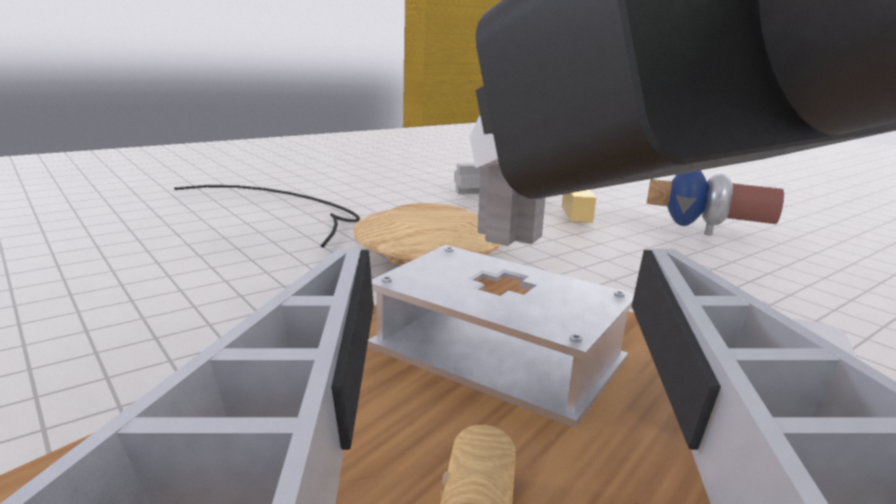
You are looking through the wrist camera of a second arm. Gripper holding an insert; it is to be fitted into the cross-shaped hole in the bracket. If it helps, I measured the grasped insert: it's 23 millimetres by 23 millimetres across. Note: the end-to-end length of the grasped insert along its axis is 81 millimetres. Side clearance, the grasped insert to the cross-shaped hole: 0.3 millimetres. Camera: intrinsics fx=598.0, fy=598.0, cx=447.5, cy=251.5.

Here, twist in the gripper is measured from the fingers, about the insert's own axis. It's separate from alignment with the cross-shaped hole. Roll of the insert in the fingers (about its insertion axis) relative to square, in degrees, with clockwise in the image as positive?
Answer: -27°

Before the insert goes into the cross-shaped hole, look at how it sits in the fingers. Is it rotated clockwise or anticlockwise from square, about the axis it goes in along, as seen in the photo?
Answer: It's rotated anticlockwise from square.

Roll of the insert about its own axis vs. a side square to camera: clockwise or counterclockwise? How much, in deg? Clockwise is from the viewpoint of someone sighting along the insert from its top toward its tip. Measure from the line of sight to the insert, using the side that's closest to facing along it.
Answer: Clockwise, 23°

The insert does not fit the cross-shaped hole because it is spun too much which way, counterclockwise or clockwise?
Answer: counterclockwise

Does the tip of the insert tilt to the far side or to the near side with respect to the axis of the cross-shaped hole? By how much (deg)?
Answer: Far side, 1°

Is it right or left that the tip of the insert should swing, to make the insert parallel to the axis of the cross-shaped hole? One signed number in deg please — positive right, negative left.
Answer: -1

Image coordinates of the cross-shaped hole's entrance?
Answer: (502, 281)

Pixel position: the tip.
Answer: (509, 235)

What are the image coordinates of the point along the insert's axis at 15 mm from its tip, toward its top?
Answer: (512, 198)

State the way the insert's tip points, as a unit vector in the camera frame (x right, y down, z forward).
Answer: [-0.03, 0.93, 0.36]

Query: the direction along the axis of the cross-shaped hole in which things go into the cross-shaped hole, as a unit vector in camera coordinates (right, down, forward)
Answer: [-0.04, 0.94, 0.34]

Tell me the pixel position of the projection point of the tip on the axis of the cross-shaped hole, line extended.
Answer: (505, 233)

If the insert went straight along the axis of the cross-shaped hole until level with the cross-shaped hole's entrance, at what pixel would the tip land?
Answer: (505, 284)
